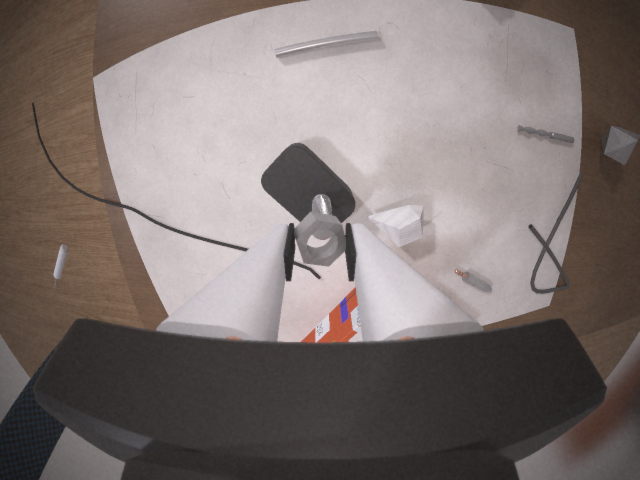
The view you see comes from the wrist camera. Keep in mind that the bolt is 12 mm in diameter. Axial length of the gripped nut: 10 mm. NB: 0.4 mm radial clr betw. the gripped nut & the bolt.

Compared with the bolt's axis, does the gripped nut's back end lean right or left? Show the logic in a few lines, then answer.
Leading end at (317, 234)
10 mm back along its center line: (322, 244)
If it were straight, that would be at (317, 244)
The difference has a component of 5.4 px right
At about 2.5 px/mm, that's 5.4 / 2.5 = 2.2 mm
Its back end leans asin(2.2 / 10) = 13° that way, so its leading end points left
Answer: Right

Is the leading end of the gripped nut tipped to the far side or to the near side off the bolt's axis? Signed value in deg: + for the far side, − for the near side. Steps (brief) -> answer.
Leading end at (317, 234)
10 mm back along its center line: (322, 244)
If it were straight, that would be at (317, 244)
The difference has a component of 0.1 px to the far side
At about 2.25 px/mm, that's 0.1 / 2.25 = 0.0 mm
Its back end leans asin(0.0 / 10) = 0° that way
Answer: 0

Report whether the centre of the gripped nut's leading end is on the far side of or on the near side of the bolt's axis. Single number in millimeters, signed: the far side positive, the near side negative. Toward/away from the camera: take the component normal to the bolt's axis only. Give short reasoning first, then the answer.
Leading end at (317, 234), bolt at (322, 229)
Gap along the axis ≈ 15.9 mm
Pushed straight on, it lands at (317, 220)
Its miss has a component of 8.7 px to the near side
Scale that way ≈ 1.9 px/mm
Offset = 8.7 / 1.9 = 4.6 mm
Answer: -4.6
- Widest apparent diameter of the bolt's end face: 23 px
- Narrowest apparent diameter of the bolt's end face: 21 px
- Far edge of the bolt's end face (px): (322, 240)
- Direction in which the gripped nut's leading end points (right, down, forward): [-0.22, -0.42, 0.88]
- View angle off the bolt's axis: 23 degrees
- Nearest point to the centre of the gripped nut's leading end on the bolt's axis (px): (322, 243)
